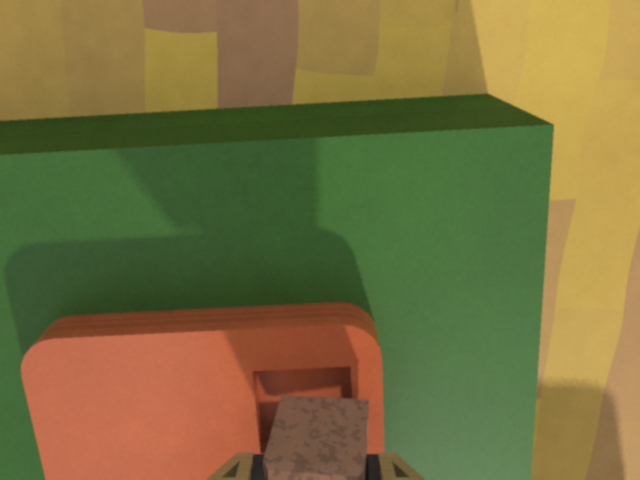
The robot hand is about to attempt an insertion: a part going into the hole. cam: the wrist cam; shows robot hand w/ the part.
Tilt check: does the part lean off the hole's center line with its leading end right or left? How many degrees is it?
right, 6°
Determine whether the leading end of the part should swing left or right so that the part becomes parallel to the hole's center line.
left
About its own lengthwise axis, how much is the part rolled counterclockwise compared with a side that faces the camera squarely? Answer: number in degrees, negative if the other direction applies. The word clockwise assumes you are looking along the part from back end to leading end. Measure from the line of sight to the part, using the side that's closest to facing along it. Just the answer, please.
7
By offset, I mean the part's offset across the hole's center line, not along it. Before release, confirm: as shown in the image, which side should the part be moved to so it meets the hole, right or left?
Left
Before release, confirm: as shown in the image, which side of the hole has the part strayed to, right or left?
Right
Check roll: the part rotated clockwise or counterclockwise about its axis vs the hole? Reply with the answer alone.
clockwise
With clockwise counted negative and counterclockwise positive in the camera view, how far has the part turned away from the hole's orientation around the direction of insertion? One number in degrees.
-3°
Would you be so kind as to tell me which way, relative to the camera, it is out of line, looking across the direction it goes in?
Away from the camera
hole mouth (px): x=304, y=411
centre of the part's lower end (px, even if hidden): x=325, y=431
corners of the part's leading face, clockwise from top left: x=287, y=396, x=363, y=401, x=361, y=464, x=288, y=459
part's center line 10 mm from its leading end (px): x=319, y=465
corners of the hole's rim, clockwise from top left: x=252, y=371, x=351, y=366, x=354, y=449, x=260, y=453
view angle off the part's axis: 36°
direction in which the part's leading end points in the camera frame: [0.11, -0.33, 0.94]
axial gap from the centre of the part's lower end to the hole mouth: 2 mm
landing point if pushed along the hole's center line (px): x=325, y=424
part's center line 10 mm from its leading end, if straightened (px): x=325, y=465
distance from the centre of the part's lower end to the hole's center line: 5 mm
